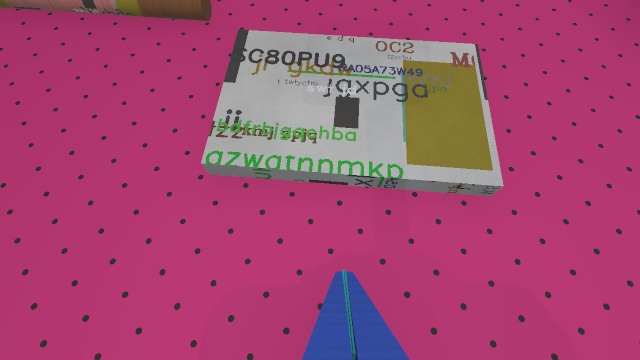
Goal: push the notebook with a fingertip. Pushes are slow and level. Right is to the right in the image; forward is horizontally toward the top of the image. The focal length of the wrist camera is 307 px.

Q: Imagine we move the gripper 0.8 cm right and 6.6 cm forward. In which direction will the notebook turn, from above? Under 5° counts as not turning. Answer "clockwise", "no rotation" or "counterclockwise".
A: no rotation
